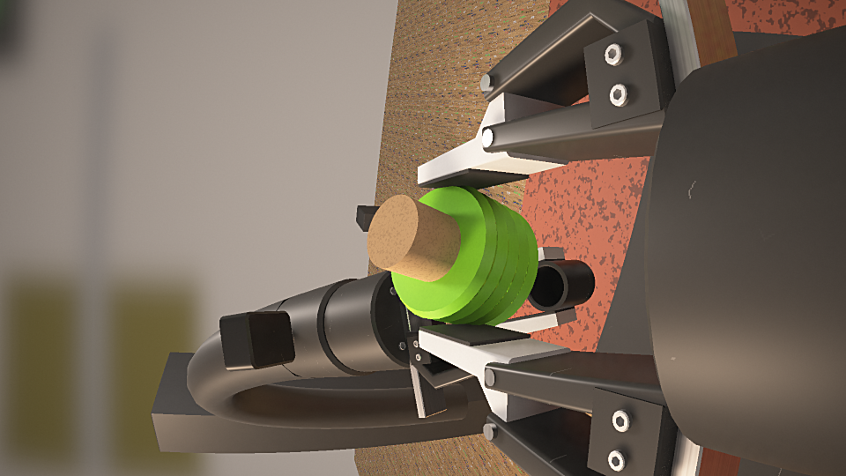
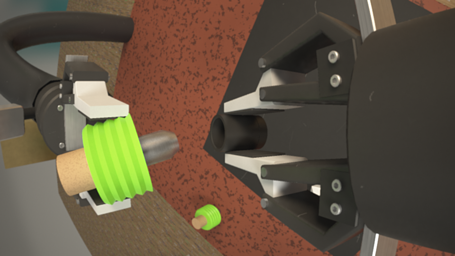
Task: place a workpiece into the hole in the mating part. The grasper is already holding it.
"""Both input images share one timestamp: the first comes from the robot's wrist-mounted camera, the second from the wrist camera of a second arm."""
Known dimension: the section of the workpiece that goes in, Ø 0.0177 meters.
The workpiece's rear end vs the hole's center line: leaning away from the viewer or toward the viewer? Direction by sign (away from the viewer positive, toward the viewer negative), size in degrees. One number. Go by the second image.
3
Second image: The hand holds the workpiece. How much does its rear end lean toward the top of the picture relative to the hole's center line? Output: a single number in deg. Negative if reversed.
-15
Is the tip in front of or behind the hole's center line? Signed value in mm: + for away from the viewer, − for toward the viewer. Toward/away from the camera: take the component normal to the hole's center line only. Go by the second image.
3
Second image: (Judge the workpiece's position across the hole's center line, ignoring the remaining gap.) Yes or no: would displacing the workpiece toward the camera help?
Yes
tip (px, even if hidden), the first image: [518, 279]
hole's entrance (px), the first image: [545, 286]
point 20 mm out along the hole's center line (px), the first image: [521, 289]
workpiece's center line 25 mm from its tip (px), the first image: [480, 265]
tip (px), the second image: [175, 141]
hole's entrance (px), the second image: [217, 133]
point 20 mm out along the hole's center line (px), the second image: [187, 133]
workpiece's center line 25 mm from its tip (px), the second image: [135, 153]
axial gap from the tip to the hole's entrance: 26 mm
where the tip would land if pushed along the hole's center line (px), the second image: [215, 140]
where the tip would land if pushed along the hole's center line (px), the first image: [549, 275]
